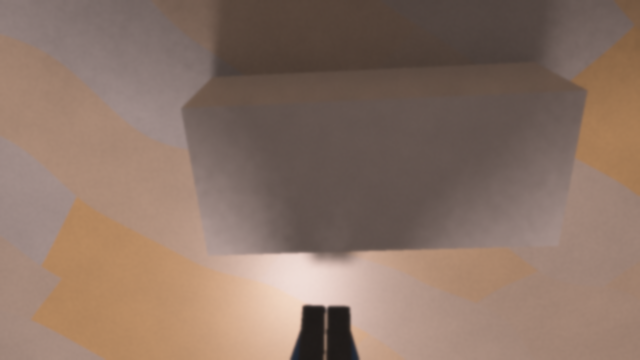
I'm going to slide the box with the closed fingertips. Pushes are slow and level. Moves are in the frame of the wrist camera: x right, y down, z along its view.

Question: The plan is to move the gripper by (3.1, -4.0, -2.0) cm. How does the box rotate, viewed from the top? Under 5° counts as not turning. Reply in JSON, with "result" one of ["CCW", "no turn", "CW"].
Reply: {"result": "CCW"}

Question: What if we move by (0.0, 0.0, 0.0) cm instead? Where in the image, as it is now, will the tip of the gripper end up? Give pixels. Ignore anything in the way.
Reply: (326, 317)
